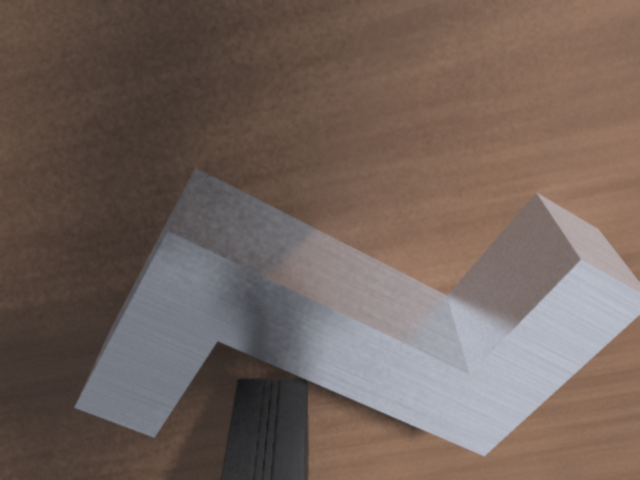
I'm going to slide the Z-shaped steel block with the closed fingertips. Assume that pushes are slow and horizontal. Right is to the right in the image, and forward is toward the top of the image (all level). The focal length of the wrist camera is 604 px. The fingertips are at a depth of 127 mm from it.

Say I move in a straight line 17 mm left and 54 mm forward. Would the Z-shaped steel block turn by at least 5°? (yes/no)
yes

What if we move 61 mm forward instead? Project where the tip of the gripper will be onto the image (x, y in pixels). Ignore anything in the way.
[259, 146]

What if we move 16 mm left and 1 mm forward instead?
[196, 414]
